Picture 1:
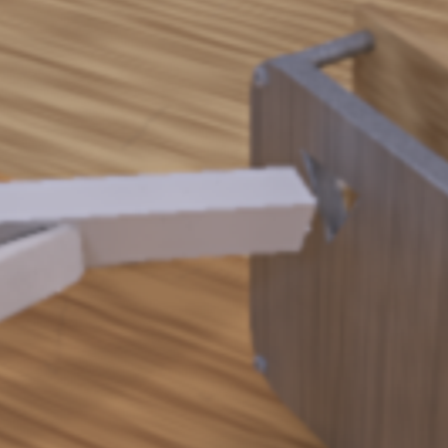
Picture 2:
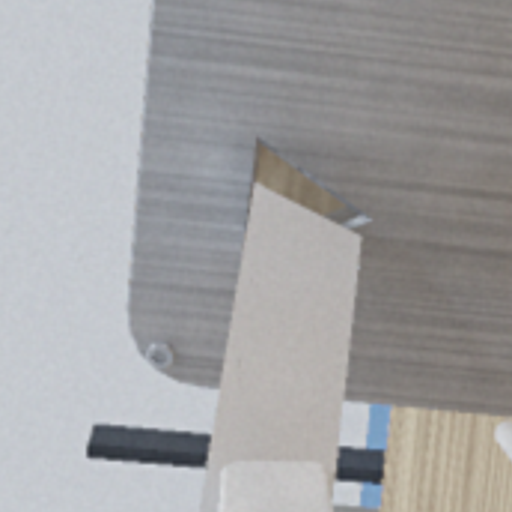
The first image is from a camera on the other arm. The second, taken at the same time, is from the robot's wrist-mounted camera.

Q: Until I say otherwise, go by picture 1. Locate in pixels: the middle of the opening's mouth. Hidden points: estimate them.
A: (329, 196)

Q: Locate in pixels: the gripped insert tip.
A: (304, 206)

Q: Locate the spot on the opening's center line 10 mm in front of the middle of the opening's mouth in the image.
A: (289, 212)

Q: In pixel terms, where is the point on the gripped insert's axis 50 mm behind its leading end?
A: (59, 221)

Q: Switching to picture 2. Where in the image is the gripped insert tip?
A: (291, 229)

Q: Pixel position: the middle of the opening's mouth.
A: (289, 210)

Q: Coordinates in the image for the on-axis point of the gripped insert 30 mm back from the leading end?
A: (267, 393)

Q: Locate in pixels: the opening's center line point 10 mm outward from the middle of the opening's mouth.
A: (292, 241)

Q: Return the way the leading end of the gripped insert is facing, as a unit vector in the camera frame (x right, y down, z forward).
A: [0.10, -0.81, 0.58]

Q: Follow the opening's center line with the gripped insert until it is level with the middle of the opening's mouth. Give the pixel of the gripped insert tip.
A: (289, 210)

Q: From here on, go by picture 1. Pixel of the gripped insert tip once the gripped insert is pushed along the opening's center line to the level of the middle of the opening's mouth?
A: (330, 197)

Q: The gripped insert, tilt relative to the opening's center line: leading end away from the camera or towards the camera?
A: towards

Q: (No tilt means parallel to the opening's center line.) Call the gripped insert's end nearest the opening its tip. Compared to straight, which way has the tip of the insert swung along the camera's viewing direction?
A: Toward the camera

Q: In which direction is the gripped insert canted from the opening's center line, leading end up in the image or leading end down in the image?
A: down

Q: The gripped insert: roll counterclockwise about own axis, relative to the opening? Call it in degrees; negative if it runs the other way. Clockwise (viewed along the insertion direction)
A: 7

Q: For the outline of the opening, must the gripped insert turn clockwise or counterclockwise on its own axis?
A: clockwise
